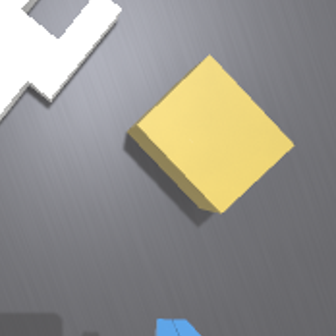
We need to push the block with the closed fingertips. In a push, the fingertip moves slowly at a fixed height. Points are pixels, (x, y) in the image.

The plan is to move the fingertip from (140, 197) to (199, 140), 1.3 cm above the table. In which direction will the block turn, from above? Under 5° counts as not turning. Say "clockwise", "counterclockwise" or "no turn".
no turn
